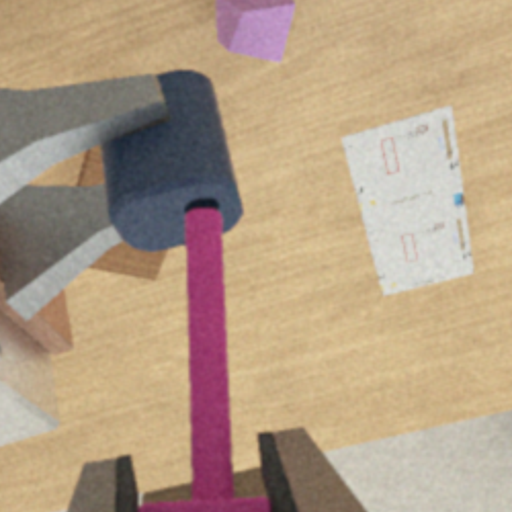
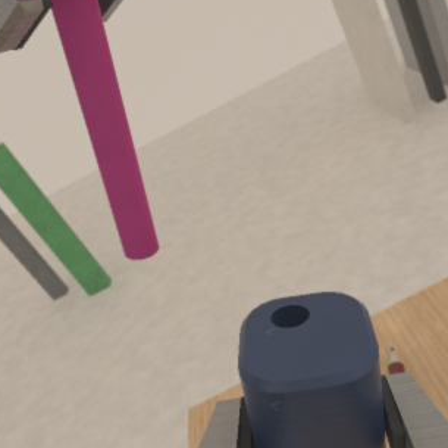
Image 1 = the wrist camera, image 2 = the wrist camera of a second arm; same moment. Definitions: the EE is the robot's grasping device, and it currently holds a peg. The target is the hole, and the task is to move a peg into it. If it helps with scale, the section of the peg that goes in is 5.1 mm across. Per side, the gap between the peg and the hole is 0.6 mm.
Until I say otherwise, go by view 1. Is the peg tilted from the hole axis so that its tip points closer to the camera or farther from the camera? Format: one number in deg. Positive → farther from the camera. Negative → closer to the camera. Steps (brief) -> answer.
If it were straight, the peg would be seen about 59° from end-on
It's seen about 63° from end-on
Its tail end leans 63 - 59 = 4° farther from the camera, so its tip points closer to the camera
Final answer: -4

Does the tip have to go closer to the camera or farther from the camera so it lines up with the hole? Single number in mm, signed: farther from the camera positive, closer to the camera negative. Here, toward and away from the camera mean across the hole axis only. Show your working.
View 1: tip at (203,216), hole at (201,207)
View 2: tip at (141,249), hole at (290,316)
Let g be the gap along the axis, d the offset away from view 1's camera, and s the offset to the right in view 1
s ≈ -0.1 mm
In view 1 it looks 1.3 mm out along the axis: 0.85 g + 0.53 d = 1.3
In view 2 it looks -20.4 mm across the axis (right is positive): 0.99 d + 0.13 s = -20.4
Solving: g = 14.4 mm, d = -20.6 mm
Final answer: 20.6

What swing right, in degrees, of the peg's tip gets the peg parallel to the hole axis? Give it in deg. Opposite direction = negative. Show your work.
Tip at (203,216)
30 mm back along its center line: (210,432)
If it were straight, that would be at (245,424)
The difference has a component of 35.8 px left
At about 8.14 px/mm, that's 35.8 / 8.14 = 4.4 mm
Its tail end leans asin(4.4 / 30) = 8° that way, so its tip points right
Final answer: -8

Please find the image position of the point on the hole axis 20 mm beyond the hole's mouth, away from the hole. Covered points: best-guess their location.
(222,311)

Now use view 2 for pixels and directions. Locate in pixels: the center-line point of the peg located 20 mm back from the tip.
(107,124)

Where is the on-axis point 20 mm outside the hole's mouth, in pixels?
(271,200)

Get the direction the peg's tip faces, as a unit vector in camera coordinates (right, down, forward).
[0.04, 0.81, 0.58]

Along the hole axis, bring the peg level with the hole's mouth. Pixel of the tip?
(164,327)

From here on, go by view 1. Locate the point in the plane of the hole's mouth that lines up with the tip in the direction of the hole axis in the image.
(187,136)
